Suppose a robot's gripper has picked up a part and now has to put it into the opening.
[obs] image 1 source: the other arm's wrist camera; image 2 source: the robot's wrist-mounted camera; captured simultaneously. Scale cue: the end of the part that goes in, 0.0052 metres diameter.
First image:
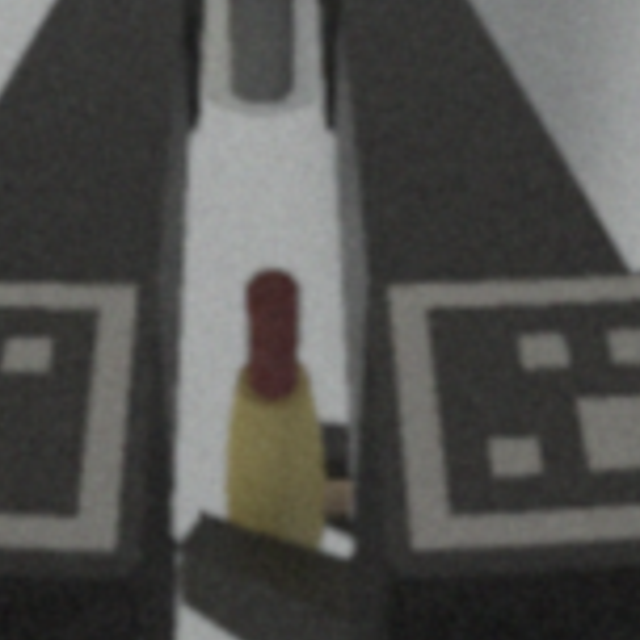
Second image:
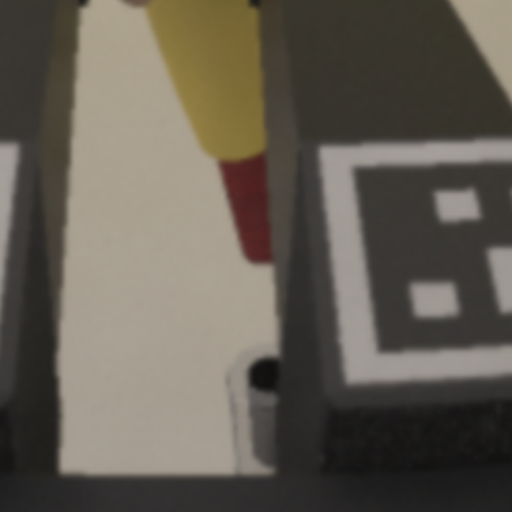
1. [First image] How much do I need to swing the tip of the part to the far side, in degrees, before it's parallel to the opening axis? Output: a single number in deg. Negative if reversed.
8.5
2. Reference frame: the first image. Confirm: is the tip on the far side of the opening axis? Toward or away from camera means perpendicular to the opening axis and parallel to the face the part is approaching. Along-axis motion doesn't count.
No
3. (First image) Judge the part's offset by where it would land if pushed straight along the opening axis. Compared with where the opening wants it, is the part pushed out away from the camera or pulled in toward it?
Pulled in
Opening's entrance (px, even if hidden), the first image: [261, 86]
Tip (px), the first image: [272, 287]
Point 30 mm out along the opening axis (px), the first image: [262, 337]
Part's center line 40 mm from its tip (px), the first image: [274, 505]
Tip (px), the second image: [267, 248]
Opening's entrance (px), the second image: [270, 374]
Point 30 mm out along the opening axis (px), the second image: [257, 185]
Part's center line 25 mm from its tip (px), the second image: [216, 50]
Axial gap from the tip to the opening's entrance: 2.2 cm
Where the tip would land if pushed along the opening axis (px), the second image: [275, 383]
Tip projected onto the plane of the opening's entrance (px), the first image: [273, 93]
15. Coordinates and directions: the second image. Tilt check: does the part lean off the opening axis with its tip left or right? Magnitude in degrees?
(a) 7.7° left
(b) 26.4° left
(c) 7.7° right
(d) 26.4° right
c
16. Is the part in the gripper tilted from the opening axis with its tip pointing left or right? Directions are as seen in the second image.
Right
